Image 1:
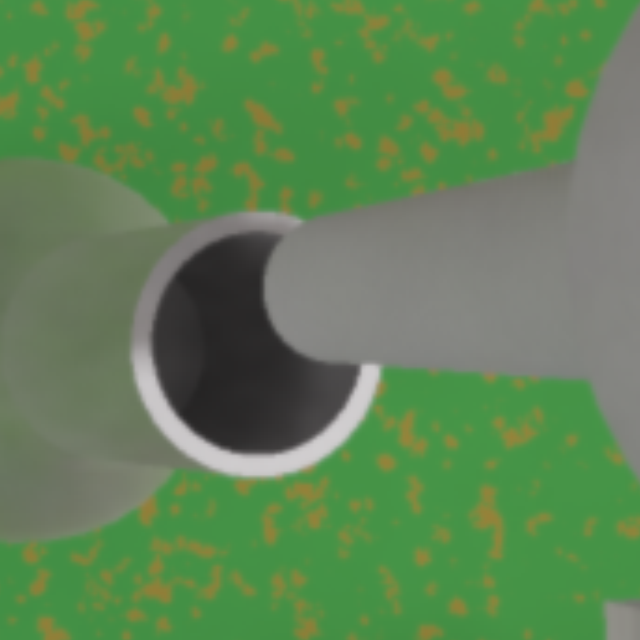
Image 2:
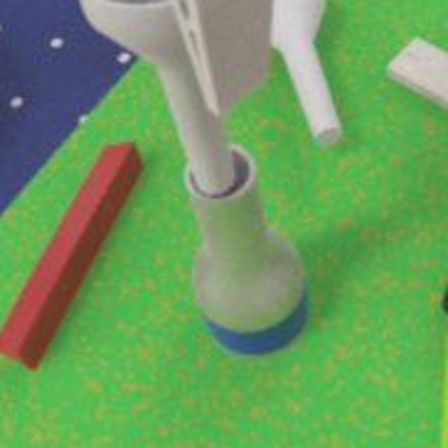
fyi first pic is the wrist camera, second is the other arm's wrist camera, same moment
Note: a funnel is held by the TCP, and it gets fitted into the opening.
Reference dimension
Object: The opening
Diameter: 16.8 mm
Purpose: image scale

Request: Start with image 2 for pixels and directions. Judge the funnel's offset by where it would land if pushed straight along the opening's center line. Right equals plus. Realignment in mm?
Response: 1.6 mm
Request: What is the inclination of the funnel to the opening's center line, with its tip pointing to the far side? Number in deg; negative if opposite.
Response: -0.5
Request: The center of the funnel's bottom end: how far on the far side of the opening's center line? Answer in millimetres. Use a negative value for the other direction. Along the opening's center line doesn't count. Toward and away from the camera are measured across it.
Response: -5.2
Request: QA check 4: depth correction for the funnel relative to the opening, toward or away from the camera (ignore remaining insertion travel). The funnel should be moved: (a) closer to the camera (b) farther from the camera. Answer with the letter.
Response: b
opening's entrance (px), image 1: x=258, y=344
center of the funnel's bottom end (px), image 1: x=334, y=288
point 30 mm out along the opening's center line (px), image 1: x=433, y=339
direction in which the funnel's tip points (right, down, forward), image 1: [-0.19, 0.00, 0.98]
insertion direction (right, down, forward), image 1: [-0.20, 0.00, 0.98]
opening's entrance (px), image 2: x=219, y=172
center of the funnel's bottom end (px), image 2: x=215, y=178
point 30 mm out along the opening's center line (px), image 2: x=202, y=104
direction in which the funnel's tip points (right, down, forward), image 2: [0.04, 0.53, 0.85]
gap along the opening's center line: 5.3 mm
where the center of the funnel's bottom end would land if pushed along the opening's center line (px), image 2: x=218, y=188
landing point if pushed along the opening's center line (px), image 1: x=305, y=290
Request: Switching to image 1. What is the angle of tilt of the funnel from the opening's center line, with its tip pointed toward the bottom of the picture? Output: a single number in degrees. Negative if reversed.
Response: -0.1
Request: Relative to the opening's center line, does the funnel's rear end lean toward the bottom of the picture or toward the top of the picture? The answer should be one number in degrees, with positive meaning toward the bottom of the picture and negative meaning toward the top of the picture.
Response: +0.1
